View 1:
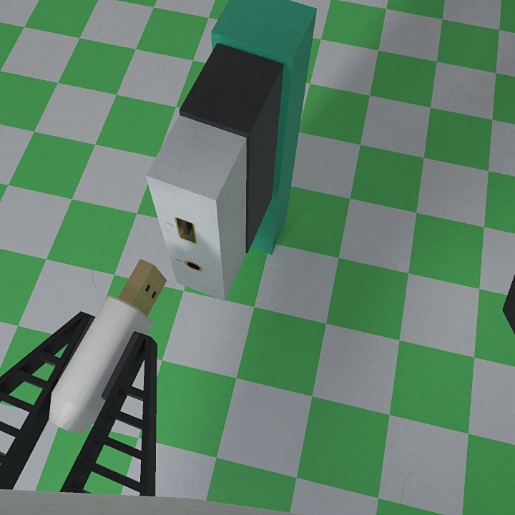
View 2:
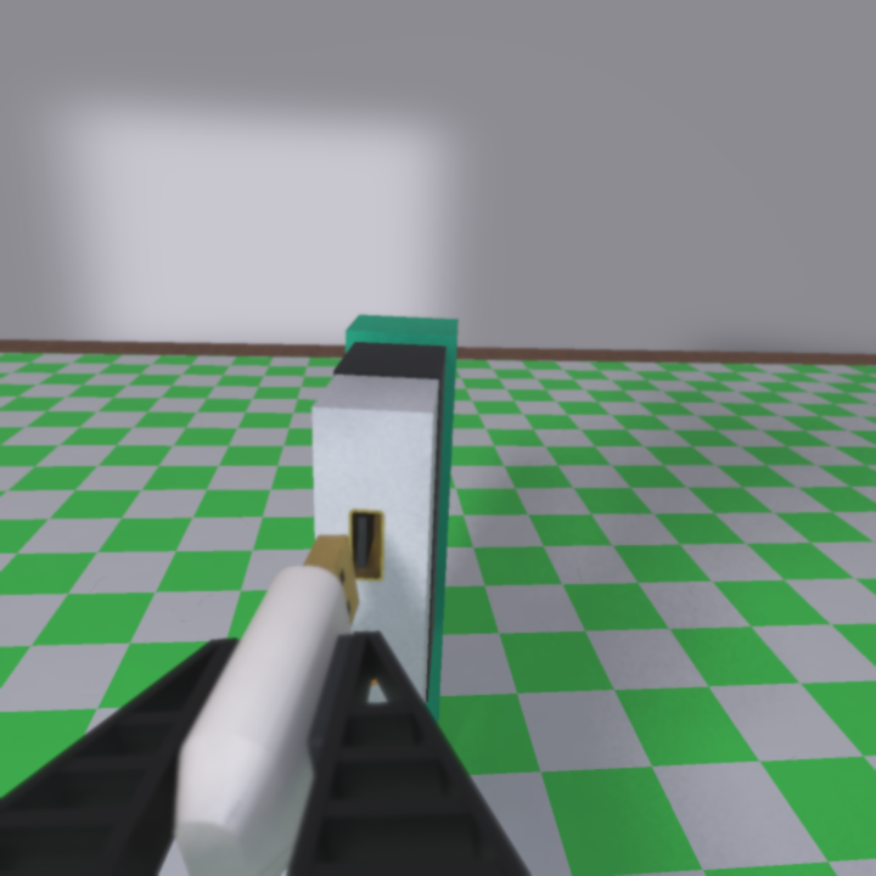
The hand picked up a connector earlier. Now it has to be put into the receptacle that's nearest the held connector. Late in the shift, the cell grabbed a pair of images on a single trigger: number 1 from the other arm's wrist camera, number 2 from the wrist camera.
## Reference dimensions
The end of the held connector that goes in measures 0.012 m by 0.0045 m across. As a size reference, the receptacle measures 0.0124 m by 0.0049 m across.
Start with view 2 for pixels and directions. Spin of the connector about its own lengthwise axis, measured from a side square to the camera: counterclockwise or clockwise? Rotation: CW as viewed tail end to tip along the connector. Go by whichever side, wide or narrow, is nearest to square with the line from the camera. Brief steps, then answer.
Across its tip, its midline runs from [324, 569] to [354, 568]
Square to the camera, that would run from [324, 563] to [353, 574]
So it's rolled about 27° counterclockwise
=> Counterclockwise
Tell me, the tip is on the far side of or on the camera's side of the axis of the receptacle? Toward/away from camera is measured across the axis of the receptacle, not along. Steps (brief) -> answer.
View 2: tip at [339, 568], receptacle at [366, 545]
View 1: tip at [154, 269], receptacle at [186, 230]
Let g be the gap along the axis, d the offset away from view 2's camera, and s the offset to the right in view 2
s ≈ -3.0 mm
In view 2 it looks 4.2 mm out along the axis: 0.49 g + 0.87 d + 0.02 s = 4.2
In view 1 it looks 13.2 mm out along the axis: 0.93 g + 0.38 d - 0.01 s = 13.2
Solving: g = 15.8 mm, d = -4.0 mm
=> Camera's side
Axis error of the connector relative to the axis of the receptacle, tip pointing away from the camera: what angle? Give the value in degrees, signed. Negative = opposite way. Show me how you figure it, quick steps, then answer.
Tip at [339, 568]
30 mm back along its center line: [270, 733]
If it were straight, that would be at [289, 714]
The difference has a component of 24.9 px away from the camera
At about 7.47 px/mm, that's 24.9 / 7.47 = 3.3 mm
Its tail end leans asin(3.3 / 30) = 6° that way, so its tip points towards the camera
=> -6
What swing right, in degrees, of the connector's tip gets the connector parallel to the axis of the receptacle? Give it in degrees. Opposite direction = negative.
-2
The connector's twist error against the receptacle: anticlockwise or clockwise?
The twist error is anticlockwise.
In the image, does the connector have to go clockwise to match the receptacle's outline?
Yes.
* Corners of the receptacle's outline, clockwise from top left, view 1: [176, 217], [192, 223], [196, 243], [180, 237]
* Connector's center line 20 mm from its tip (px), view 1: [116, 336]
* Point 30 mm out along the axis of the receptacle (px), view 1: [139, 324]
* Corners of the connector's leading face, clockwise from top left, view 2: [317, 533], [348, 533], [360, 602], [330, 602]
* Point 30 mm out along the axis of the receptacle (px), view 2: [334, 658]
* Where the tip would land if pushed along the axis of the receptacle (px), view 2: [356, 520]
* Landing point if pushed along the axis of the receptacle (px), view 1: [179, 220]
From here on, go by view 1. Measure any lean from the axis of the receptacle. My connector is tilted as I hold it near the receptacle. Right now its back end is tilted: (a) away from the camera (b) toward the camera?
a
